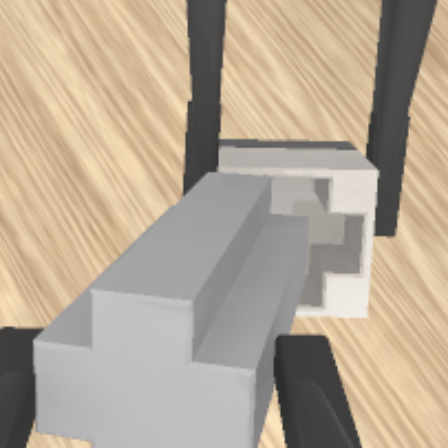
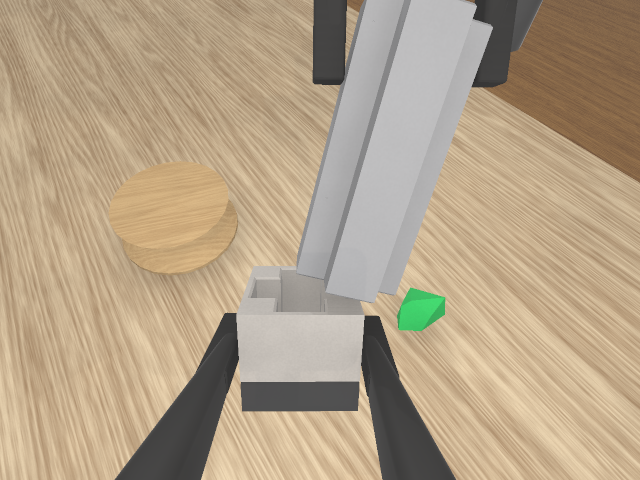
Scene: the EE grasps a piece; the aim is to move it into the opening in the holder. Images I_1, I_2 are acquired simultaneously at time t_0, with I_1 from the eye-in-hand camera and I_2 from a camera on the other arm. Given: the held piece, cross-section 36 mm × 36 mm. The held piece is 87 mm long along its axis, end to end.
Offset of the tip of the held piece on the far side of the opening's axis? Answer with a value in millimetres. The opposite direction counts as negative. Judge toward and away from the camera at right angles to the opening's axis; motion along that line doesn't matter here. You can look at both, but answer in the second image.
-1.6
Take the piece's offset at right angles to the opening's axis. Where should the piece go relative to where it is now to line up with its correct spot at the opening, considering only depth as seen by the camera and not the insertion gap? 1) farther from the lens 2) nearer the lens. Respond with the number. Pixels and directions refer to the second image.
1
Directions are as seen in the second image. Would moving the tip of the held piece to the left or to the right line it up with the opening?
left
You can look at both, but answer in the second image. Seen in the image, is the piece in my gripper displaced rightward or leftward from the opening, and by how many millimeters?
Rightward, 15.8 mm
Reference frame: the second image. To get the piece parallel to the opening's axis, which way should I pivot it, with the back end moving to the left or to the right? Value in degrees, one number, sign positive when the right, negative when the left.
-13
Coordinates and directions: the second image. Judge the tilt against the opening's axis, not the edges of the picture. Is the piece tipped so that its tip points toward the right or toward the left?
Its tip points toward the left.
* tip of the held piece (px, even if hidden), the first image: (238, 240)
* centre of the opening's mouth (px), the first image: (295, 244)
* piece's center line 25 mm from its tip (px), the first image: (218, 272)
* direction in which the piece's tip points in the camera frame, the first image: [0.25, -0.21, 0.95]
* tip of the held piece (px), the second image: (343, 276)
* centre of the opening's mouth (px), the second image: (301, 286)
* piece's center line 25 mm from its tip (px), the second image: (363, 212)
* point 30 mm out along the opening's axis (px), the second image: (301, 209)
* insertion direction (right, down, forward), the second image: [-0.01, 0.95, 0.31]
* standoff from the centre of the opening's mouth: 5.7 mm
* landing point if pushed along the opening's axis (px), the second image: (342, 290)
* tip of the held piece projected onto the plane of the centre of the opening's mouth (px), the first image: (237, 233)
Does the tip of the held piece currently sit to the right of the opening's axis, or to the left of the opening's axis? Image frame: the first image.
left
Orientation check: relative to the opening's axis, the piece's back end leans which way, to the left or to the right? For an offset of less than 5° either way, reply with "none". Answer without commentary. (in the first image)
left
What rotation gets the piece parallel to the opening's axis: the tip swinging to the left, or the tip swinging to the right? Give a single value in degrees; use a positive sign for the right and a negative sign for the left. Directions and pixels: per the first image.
-13
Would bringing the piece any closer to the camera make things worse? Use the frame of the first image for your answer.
Yes
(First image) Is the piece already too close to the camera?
Yes
